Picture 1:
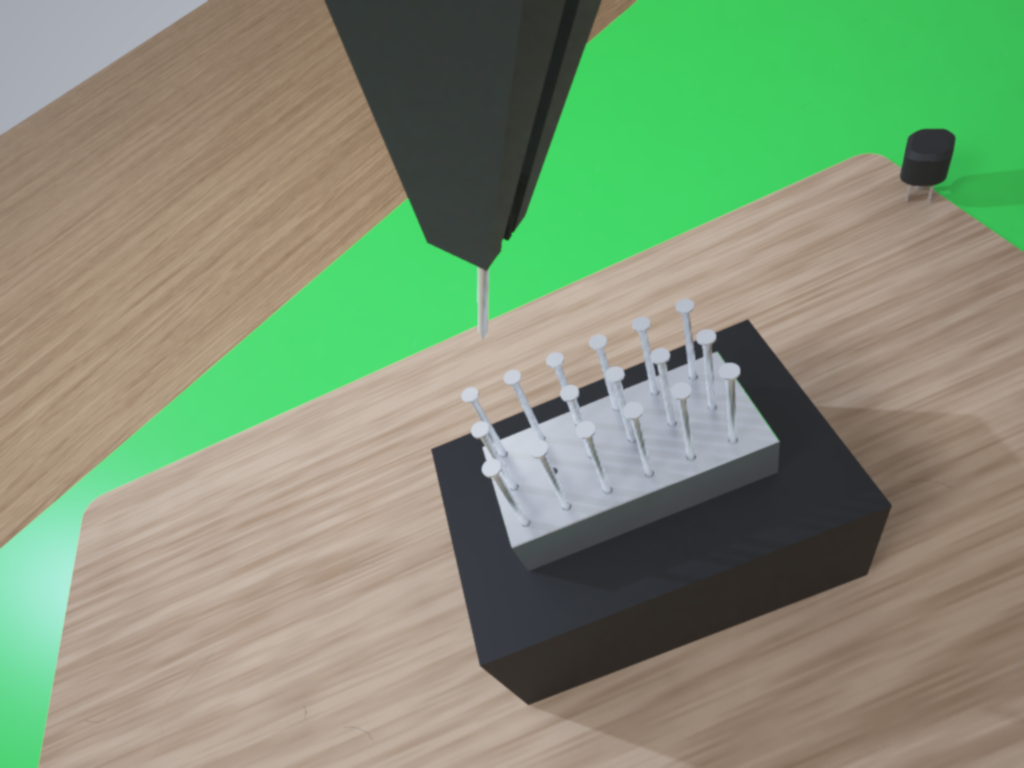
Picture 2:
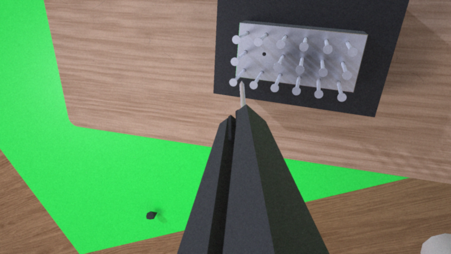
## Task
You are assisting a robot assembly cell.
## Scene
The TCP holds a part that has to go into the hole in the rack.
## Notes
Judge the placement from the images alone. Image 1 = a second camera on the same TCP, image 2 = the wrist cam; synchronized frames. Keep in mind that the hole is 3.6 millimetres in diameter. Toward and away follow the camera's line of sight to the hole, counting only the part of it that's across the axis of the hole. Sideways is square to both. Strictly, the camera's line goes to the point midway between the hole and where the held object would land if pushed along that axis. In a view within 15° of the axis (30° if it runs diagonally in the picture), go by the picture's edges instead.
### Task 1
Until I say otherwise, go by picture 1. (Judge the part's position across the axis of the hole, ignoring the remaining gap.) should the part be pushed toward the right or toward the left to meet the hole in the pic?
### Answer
toward the right
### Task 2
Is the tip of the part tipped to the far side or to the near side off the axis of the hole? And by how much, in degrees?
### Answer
far side, 16 degrees
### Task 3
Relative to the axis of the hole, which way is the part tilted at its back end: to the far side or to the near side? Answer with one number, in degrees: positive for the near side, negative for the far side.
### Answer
16
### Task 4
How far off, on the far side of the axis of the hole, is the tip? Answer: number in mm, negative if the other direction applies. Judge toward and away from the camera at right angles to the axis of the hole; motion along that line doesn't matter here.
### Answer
-2.1
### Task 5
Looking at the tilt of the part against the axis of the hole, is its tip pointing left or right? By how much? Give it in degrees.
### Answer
left, 14 degrees
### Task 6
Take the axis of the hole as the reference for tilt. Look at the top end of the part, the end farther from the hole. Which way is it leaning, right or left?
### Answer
Right
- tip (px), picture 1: (482, 338)
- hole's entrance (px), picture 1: (553, 471)
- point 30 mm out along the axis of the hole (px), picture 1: (534, 432)
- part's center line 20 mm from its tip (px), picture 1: (483, 299)
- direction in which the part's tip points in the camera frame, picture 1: [-0.04, 0.48, 0.87]
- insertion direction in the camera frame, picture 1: [0.29, 0.59, 0.75]
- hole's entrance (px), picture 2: (264, 54)
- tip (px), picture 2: (241, 81)
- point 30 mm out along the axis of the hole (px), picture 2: (258, 60)
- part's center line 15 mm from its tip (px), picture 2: (242, 93)
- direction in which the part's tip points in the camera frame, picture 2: [0.00, -0.63, 0.78]
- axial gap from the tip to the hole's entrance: 88.0 mm
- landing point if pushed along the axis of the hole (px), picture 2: (262, 56)
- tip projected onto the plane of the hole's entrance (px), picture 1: (551, 477)
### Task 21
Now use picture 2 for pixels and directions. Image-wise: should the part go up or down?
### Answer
Up
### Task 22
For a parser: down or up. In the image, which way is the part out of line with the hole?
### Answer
down
